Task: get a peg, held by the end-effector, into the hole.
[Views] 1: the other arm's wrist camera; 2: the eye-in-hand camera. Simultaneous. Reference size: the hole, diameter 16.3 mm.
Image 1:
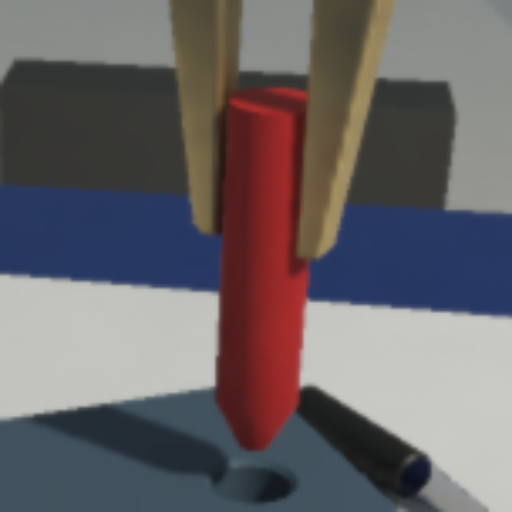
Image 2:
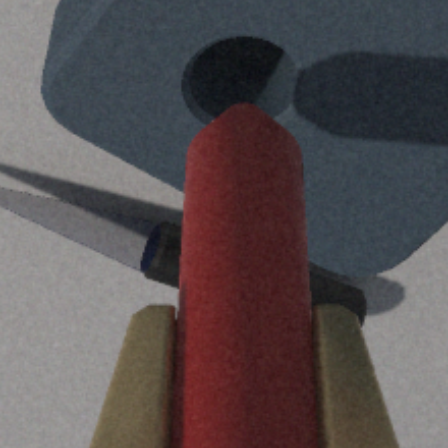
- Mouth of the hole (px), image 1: (251, 480)
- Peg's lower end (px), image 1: (253, 444)
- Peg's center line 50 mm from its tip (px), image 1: (269, 188)
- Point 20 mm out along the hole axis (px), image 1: (256, 386)
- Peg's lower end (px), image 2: (244, 118)
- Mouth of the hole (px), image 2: (244, 86)
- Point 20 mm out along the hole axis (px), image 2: (244, 173)
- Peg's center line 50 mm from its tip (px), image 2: (244, 388)
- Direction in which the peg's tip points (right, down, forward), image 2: [0.00, -0.61, 0.79]
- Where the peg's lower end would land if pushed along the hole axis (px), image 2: (244, 86)
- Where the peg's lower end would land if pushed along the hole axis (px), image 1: (251, 480)
